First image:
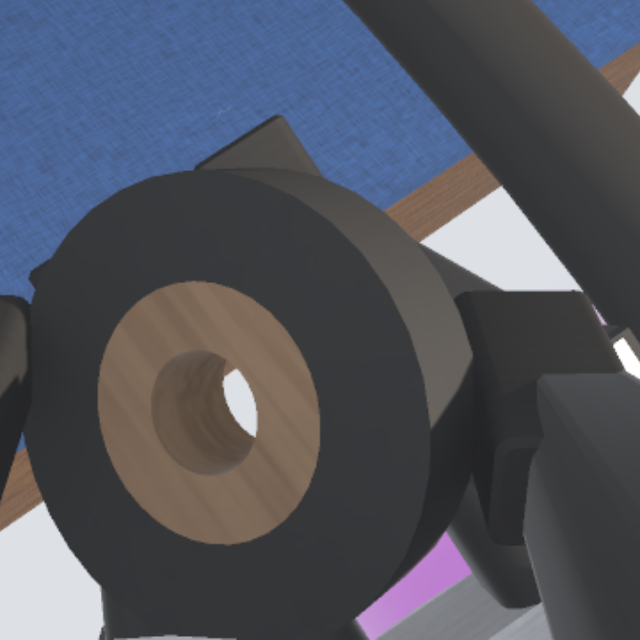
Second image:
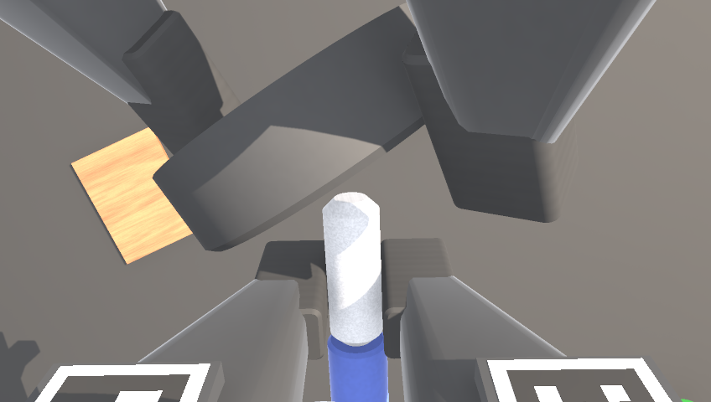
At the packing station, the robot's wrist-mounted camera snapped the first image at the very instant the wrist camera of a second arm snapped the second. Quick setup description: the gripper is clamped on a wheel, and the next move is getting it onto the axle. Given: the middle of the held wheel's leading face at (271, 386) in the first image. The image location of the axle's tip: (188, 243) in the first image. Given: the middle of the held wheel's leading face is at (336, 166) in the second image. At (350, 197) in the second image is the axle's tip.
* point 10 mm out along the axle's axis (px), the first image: (179, 226)
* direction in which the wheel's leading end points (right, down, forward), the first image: [0.50, -0.06, 0.86]
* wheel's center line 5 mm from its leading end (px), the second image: (312, 128)
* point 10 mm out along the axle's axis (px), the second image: (347, 128)
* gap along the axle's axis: 9 mm
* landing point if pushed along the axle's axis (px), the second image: (340, 236)
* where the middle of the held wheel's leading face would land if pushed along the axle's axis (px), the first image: (271, 387)
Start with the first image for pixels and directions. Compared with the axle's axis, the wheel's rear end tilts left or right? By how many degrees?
left, 29 degrees
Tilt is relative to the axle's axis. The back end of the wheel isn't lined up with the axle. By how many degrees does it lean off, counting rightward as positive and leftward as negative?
-29°
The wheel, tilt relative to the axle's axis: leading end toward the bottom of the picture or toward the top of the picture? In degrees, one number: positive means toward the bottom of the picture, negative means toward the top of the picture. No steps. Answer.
-11
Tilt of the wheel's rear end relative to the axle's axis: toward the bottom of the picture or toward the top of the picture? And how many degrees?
down, 11 degrees
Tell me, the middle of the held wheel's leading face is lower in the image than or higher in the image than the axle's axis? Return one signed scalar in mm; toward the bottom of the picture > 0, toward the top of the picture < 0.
12
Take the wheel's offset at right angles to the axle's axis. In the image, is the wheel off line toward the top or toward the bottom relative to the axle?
Toward the bottom
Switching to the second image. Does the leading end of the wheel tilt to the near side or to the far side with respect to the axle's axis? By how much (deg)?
near side, 9 degrees
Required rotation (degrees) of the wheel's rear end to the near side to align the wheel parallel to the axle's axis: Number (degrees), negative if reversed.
9
